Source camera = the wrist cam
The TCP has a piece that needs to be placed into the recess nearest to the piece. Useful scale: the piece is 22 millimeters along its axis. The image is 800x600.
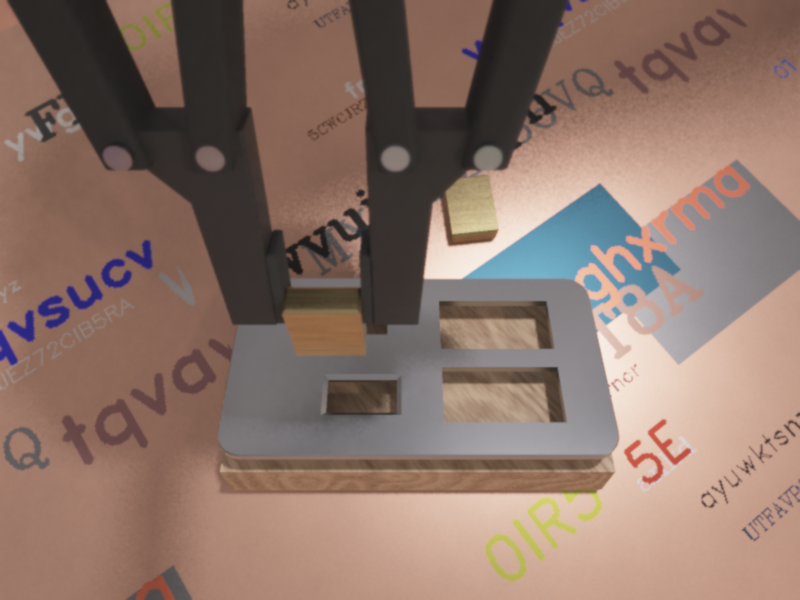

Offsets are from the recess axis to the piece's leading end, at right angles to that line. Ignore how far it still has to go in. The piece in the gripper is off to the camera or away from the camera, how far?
To the camera, 4 mm.
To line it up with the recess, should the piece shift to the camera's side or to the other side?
the other side
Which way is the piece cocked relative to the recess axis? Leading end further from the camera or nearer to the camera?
further
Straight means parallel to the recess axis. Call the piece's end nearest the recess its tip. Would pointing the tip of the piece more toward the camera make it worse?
No
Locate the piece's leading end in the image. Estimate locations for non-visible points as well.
(332, 344)
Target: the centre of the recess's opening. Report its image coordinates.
(361, 394)
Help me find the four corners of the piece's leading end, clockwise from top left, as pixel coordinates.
(302, 335), (363, 335), (363, 354), (300, 354)
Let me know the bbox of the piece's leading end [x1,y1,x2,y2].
[300, 335, 363, 354]
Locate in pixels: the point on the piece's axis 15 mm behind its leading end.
(325, 314)
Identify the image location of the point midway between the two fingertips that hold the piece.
(327, 310)
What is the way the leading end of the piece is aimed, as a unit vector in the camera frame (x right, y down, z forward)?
[0.00, 0.49, 0.87]
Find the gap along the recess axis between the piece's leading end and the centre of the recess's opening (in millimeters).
34
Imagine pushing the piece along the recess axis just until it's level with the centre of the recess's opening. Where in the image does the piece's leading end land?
(343, 408)
